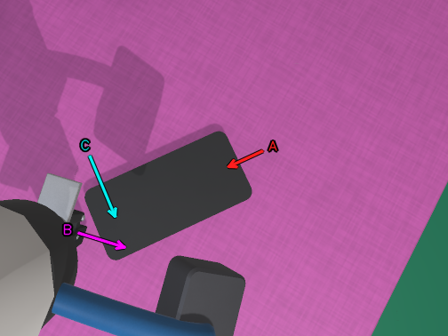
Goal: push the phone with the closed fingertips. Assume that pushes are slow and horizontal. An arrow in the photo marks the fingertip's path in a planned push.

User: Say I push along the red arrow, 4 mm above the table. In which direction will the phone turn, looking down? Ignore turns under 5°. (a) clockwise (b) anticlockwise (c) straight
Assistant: c
